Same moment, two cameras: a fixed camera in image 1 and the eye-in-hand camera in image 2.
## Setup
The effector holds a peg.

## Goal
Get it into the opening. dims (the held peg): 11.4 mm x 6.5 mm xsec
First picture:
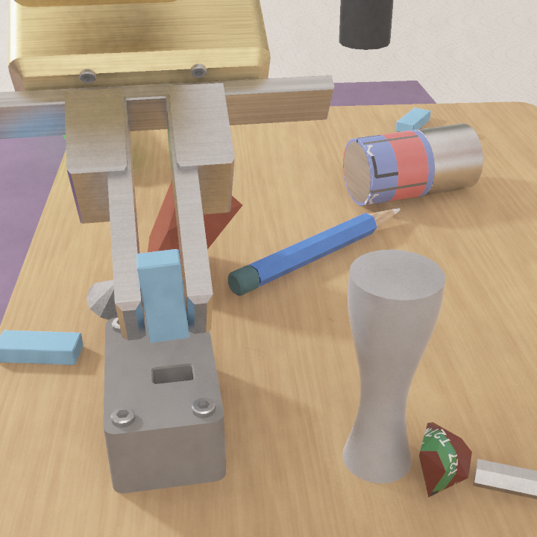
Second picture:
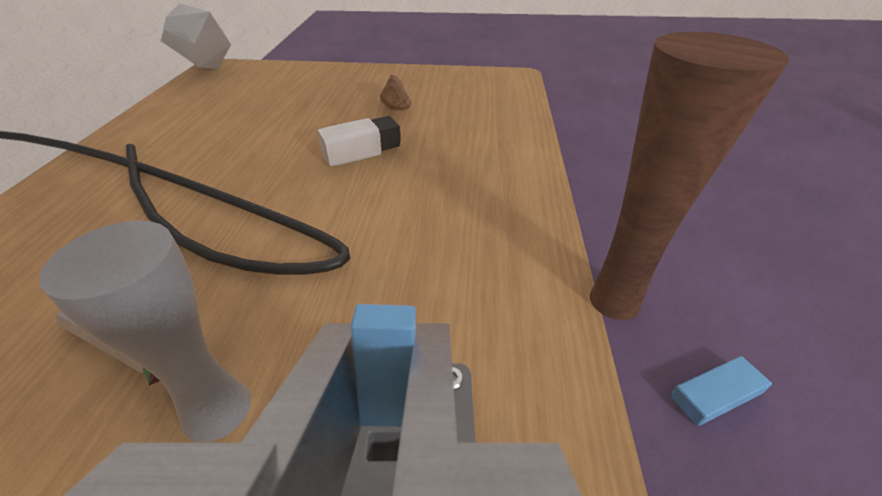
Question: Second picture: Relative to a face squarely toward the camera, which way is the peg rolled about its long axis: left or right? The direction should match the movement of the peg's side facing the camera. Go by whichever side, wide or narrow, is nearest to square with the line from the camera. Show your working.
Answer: Across its bottom, its midline runs from [363, 414] to [411, 415]
Square to the camera, that would run from [363, 416] to [411, 412]
So it's rolled about 7° left
So: left
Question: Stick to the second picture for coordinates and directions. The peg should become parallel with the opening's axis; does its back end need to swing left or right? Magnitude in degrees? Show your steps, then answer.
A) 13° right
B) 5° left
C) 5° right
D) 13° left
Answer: Bottom at [387, 414]
20 mm back along its center line: [385, 349]
If it were straight, that would be at [378, 363]
The difference has a component of 8.7 px right
At about 5.31 px/mm, that's 8.7 / 5.31 = 1.6 mm
Its back end leans asin(1.6 / 20) = 5° that way, so its bottom points left
So: B
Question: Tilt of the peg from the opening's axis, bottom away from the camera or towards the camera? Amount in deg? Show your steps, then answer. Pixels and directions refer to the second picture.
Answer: Bottom at [387, 414]
20 mm back along its center line: [385, 349]
If it were straight, that would be at [378, 363]
The difference has a component of 13.1 px away from the camera
At about 4.41 px/mm, that's 13.1 / 4.41 = 3.0 mm
Its back end leans asin(3.0 / 20) = 9° that way, so its bottom points towards the camera
So: 9° towards
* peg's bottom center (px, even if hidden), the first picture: [169, 333]
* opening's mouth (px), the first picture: [173, 373]
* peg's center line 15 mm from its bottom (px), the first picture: [163, 295]
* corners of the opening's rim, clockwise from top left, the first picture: [152, 368], [191, 364], [193, 378], [153, 383]
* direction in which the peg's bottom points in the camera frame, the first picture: [0.01, 0.75, 0.67]
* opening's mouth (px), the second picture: [391, 445]
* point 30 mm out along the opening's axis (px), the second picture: [380, 378]
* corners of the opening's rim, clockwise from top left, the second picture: [369, 431], [416, 431], [415, 460], [365, 460]
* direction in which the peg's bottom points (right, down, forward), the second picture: [-0.04, 0.85, 0.53]
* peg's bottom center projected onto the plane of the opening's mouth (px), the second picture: [392, 444]
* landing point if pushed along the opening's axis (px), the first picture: [172, 373]
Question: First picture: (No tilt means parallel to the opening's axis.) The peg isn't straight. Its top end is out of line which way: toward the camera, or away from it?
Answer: toward
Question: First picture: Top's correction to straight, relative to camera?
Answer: 9° away from the camera.
